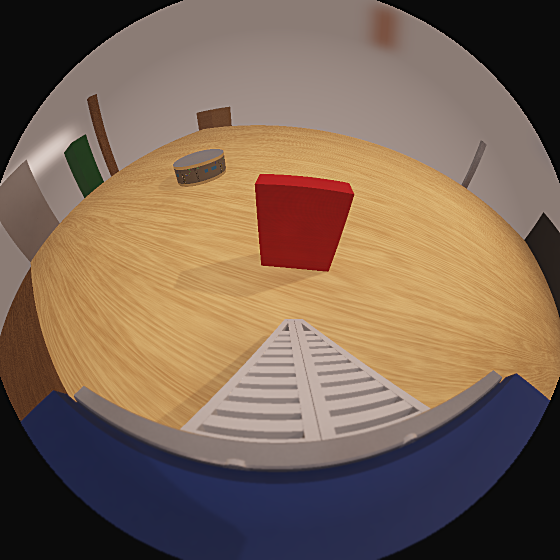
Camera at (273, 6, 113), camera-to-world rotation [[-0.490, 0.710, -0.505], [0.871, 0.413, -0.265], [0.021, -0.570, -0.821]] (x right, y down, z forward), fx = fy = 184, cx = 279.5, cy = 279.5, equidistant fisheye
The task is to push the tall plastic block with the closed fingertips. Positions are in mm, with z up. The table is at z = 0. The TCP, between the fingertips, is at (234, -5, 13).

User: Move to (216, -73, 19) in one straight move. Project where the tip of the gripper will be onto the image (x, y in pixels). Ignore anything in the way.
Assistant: (220, 252)

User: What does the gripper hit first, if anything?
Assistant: Nothing
